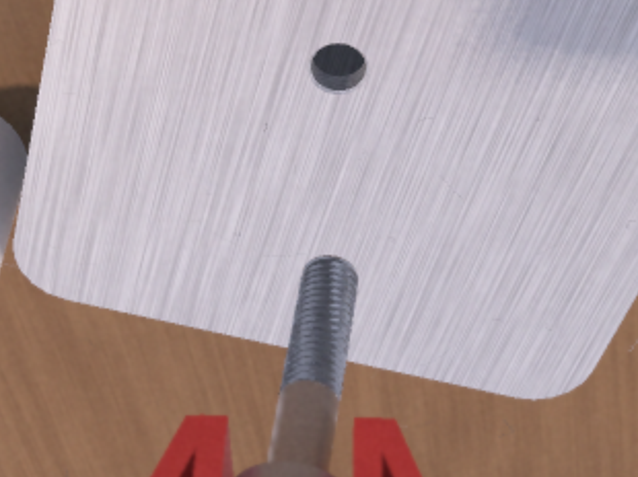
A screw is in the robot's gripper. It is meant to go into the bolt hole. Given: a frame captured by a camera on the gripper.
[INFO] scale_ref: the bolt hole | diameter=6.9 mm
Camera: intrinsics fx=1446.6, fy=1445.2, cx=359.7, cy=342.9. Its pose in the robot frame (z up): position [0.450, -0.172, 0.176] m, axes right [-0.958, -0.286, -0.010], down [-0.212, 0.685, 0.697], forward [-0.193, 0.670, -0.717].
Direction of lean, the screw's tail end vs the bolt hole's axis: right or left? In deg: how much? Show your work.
Tip at [330, 274]
20 mm back along its center line: [305, 420]
If it were straight, that would be at [325, 416]
The difference has a component of 19.8 px left
At about 10.68 px/mm, that's 19.8 / 10.68 = 1.9 mm
Its tail end leans asin(1.9 / 20) = 5° that way, so its tip points right
=> 5° left

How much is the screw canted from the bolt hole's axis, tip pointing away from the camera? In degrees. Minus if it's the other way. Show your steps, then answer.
Tip at [330, 274]
20 mm back along its center line: [305, 420]
If it were straight, that would be at [325, 416]
The difference has a component of 5.7 px farther from the camera
At about 7.25 px/mm, that's 5.7 / 7.25 = 0.8 mm
Its tail end leans asin(0.8 / 20) = 2° that way, so its tip points closer to the camera
=> -2

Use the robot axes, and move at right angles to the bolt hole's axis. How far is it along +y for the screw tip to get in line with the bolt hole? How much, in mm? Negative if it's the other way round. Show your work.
Move right ≈ 0.0 mm, along [-0.97, -0.25, 0.00]
Move farther from the camera ≈ 1.0 mm, along [-0.25, 0.97, 0.00]
y: 0.0 × -0.25 + 1.0 × 0.97 = 1.0 mm
=> 1.0

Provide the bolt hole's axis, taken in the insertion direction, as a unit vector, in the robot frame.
[0.00, 0.00, -1.00]

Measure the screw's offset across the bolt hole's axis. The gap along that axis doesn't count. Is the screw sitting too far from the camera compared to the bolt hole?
No

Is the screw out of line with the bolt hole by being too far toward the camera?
Yes

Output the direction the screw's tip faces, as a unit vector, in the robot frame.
[-0.08, -0.06, -0.99]

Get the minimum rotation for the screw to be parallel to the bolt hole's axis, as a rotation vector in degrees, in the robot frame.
[3, -5, 0]

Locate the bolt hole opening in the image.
[338, 69]

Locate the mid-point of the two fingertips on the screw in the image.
[292, 459]

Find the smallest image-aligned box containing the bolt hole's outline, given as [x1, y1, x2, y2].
[311, 45, 366, 92]

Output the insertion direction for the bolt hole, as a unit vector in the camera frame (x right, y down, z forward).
[0.01, -0.70, 0.72]

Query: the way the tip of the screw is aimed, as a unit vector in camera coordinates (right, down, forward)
[0.10, -0.72, 0.69]

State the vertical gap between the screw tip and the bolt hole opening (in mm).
39.5

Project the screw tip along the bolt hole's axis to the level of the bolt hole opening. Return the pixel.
[338, 61]
